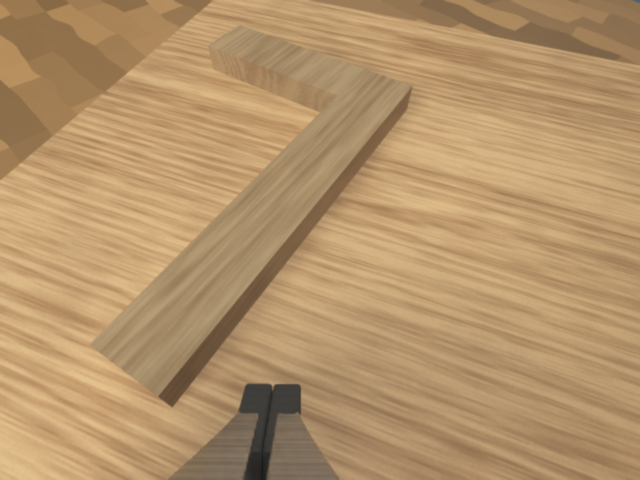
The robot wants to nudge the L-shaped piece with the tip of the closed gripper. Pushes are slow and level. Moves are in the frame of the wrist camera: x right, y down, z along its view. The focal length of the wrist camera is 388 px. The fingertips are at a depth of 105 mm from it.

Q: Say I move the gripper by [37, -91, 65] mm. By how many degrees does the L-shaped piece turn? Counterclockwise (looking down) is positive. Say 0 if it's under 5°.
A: 0
